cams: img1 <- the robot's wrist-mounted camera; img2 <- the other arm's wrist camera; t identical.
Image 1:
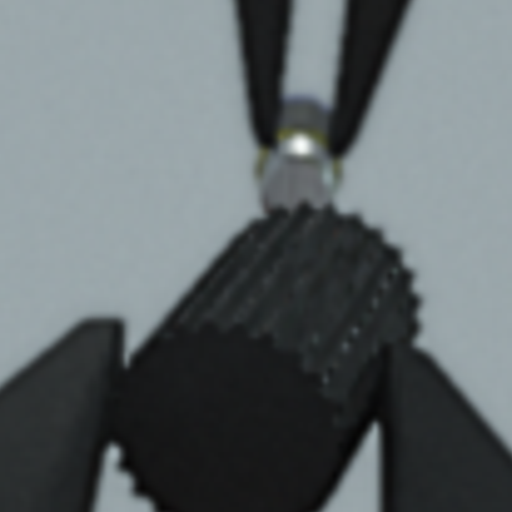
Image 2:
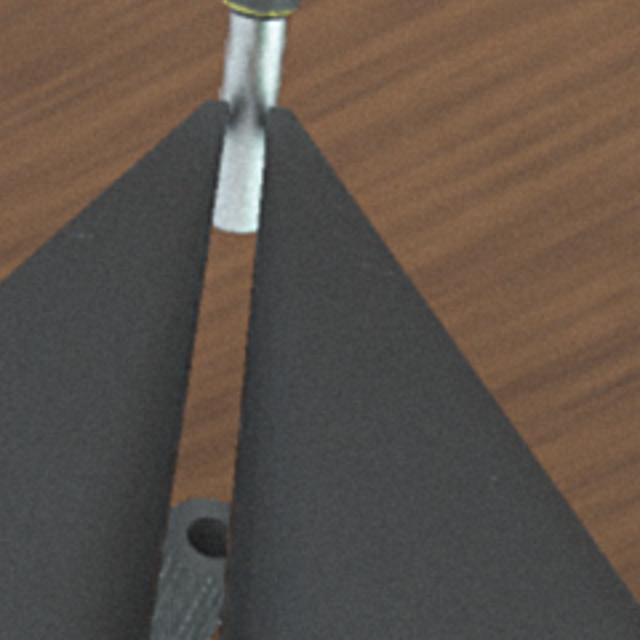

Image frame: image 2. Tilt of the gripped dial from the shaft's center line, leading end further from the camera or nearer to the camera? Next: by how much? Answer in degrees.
Nearer, 15°
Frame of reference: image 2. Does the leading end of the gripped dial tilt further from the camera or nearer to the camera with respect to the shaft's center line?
Nearer
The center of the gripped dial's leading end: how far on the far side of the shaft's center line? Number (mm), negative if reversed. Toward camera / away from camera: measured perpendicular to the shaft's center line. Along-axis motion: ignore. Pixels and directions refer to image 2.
+3
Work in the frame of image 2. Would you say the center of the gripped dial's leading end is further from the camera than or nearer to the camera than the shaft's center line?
Further
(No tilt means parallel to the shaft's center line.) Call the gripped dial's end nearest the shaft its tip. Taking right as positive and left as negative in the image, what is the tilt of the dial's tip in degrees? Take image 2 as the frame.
12°
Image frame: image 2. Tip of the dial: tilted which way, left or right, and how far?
12° to the right
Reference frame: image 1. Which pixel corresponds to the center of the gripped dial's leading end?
(317, 303)
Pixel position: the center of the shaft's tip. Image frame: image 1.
(297, 192)
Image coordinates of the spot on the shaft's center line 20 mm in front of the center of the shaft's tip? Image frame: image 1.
(295, 212)
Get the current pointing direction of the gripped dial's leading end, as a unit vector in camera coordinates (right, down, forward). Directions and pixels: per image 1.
[0.28, -0.26, 0.92]
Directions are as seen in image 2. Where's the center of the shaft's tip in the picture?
(234, 224)
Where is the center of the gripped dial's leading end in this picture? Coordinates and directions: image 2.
(211, 537)
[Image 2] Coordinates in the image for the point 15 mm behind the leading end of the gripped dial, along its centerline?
(182, 591)
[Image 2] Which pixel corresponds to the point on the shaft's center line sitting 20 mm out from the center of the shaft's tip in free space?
(217, 367)
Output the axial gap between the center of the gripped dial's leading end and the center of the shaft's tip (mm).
50 mm
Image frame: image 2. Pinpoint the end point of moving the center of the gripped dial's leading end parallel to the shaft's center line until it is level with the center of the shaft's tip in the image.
(252, 215)
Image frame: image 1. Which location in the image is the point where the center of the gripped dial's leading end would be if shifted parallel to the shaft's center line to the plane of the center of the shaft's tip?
(315, 233)
